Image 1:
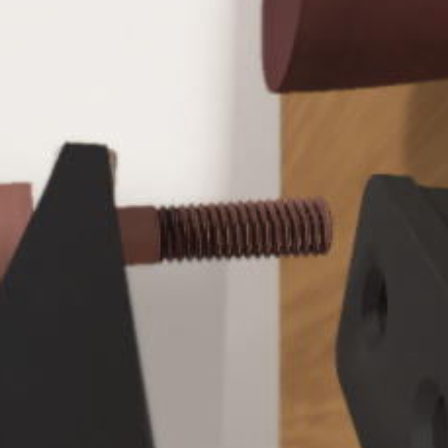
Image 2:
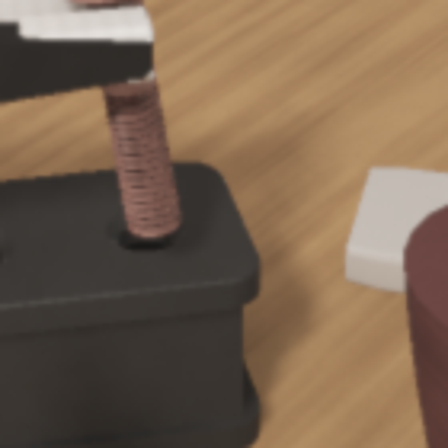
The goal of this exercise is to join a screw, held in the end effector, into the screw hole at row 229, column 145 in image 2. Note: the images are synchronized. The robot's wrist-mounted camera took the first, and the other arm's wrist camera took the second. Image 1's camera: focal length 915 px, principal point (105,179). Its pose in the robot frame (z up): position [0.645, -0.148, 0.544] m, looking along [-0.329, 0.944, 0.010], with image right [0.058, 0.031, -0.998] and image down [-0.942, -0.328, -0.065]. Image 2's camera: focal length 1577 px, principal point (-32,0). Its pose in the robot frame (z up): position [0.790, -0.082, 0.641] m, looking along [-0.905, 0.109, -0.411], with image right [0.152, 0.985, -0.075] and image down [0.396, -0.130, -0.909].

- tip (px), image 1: (323,226)
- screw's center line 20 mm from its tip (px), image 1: (172,233)
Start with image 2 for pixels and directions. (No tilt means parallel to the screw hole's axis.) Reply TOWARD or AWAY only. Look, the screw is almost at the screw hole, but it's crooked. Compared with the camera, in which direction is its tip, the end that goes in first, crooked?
TOWARD
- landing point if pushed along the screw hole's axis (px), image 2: (156,275)
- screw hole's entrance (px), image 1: (373,308)
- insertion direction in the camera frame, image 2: [0.07, 0.91, 0.41]
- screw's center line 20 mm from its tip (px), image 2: (132,99)
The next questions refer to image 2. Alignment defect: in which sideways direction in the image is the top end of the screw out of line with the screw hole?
Left
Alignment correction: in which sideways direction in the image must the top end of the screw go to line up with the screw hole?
Right
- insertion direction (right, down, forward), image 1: [1.00, 0.06, -0.01]
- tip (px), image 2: (154,223)
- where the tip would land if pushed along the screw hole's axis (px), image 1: (390,230)
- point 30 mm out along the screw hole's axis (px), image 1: (155,294)
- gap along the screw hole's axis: 8.8 mm
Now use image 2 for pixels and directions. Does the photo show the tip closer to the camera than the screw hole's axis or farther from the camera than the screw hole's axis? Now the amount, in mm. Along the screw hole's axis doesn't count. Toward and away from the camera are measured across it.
12.3 mm closer
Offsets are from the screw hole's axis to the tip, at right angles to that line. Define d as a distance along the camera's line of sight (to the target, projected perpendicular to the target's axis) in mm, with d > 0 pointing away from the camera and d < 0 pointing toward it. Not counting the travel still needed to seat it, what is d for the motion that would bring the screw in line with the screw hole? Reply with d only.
12.3
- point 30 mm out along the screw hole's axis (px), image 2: (139,53)
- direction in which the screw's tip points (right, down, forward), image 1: [1.00, -0.05, 0.07]
